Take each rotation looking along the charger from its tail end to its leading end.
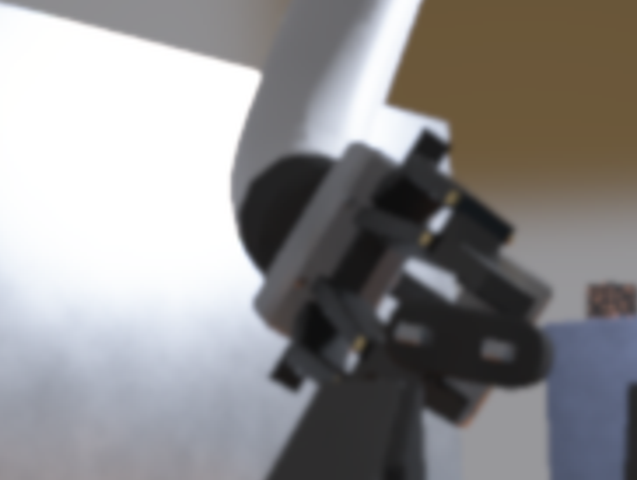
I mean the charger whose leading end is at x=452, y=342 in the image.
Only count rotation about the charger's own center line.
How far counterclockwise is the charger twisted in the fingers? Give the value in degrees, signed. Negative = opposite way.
-22
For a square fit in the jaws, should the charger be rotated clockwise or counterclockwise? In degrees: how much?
Counterclockwise, 22°
